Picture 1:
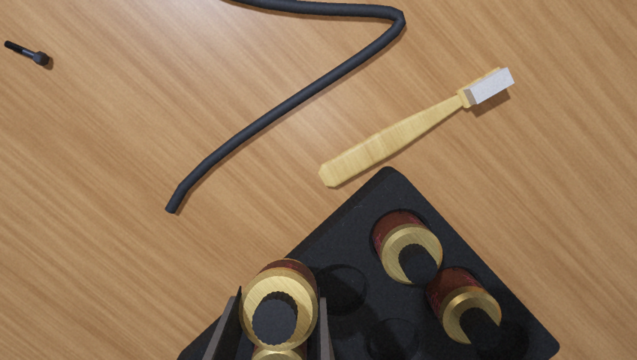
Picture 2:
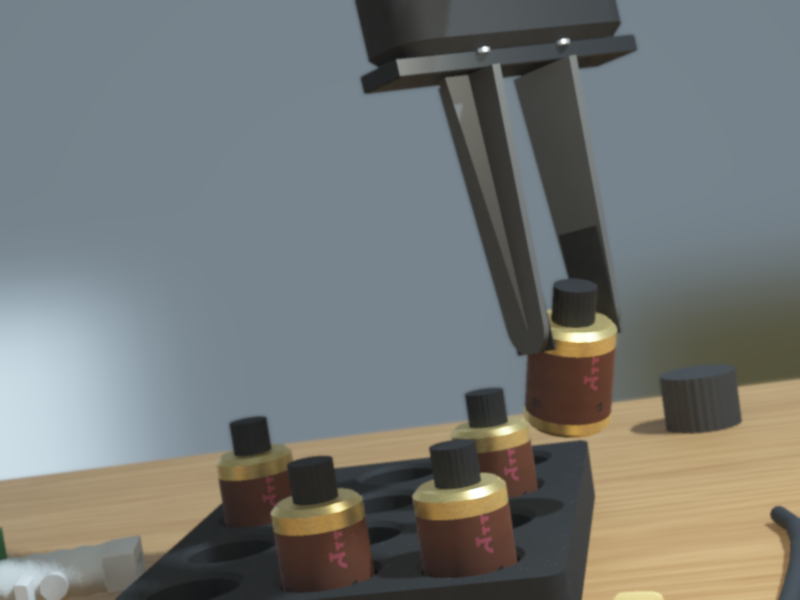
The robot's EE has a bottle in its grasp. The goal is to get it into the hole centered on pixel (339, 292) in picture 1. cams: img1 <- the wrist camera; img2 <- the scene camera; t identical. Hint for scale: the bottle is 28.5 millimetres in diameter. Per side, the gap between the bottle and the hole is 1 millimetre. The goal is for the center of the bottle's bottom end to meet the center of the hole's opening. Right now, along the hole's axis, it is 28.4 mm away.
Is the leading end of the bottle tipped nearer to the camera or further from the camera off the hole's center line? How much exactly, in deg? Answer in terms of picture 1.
17 degrees further

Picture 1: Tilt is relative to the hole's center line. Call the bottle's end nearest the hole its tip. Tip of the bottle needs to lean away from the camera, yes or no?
No

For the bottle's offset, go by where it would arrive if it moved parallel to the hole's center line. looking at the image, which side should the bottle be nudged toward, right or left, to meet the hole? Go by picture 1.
right

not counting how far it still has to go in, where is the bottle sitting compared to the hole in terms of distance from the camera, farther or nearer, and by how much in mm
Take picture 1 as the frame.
nearer, 17.2 mm

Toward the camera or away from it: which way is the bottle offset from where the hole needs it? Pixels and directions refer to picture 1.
Toward

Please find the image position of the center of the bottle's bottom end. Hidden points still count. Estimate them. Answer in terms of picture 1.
[285, 289]

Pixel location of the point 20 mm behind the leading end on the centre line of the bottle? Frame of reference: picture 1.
[281, 300]

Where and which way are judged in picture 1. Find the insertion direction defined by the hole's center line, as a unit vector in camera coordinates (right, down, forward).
[-0.01, -0.19, 0.98]

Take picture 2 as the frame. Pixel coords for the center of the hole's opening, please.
[485, 521]

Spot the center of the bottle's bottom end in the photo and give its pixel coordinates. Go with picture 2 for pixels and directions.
[566, 422]

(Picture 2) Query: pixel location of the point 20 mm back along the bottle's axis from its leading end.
[570, 366]

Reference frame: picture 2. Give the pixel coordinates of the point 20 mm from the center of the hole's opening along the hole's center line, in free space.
[476, 462]

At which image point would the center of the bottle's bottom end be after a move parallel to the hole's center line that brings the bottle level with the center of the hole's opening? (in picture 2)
[578, 505]

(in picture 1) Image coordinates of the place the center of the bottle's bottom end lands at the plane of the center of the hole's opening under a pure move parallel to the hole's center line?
[290, 263]

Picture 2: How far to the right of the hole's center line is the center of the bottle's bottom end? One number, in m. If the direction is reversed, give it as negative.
0.0316

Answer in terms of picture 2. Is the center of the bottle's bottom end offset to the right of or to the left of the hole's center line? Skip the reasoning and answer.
Right
